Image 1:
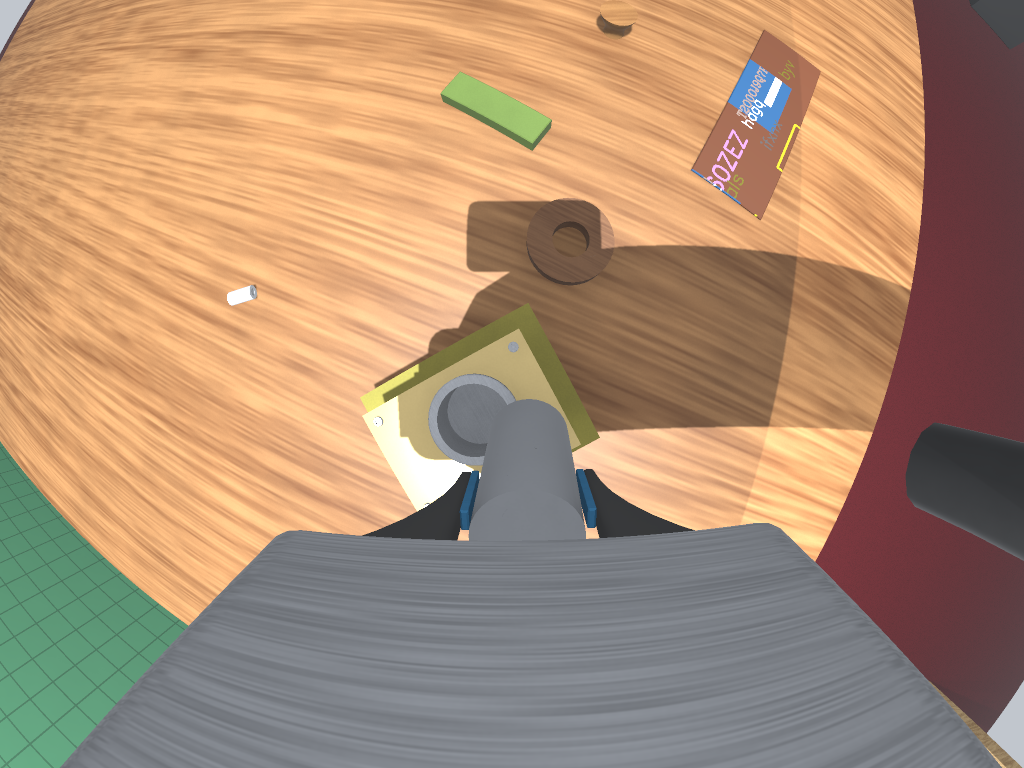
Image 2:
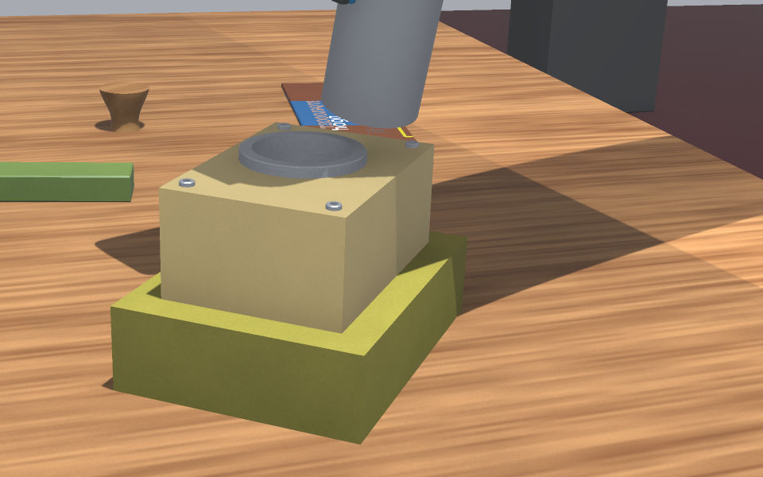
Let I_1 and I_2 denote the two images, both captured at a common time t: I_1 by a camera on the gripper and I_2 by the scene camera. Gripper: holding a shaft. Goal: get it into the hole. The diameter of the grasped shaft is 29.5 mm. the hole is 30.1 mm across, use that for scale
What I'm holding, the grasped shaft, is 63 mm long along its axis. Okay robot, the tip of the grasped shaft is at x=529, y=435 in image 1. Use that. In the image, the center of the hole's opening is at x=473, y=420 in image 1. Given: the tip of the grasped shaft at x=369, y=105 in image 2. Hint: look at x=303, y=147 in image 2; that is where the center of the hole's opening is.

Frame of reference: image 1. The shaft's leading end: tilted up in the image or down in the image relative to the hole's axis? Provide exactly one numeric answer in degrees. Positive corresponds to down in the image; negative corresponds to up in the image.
-13

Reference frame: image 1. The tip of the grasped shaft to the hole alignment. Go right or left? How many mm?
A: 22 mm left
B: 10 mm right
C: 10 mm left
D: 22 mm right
A

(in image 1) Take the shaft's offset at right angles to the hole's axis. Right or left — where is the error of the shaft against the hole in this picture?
Right

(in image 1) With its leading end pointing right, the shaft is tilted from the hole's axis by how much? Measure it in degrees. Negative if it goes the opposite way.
+1

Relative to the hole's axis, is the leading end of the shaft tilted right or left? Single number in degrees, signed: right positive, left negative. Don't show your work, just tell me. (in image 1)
+1

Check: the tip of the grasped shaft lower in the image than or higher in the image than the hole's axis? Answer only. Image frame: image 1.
lower

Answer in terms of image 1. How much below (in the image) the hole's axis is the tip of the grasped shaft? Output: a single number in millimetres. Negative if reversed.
+4
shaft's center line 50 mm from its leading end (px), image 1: x=527, y=510
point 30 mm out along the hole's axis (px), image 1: x=463, y=435
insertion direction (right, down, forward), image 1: [0.04, -0.08, 1.00]
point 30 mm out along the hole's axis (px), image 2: x=305, y=46
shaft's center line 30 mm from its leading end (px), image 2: x=388, y=11
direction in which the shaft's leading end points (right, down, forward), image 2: [-0.18, 0.85, 0.50]
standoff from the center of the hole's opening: 11 mm
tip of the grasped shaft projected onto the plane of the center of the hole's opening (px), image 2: x=368, y=139
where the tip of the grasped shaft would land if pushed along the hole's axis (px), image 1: x=528, y=430
